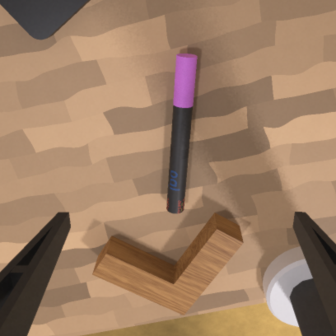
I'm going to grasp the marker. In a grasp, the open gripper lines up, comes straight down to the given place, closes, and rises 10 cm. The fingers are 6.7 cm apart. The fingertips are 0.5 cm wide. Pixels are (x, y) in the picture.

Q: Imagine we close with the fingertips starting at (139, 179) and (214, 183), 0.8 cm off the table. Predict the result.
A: It's held firmly, and lifts cleanly.
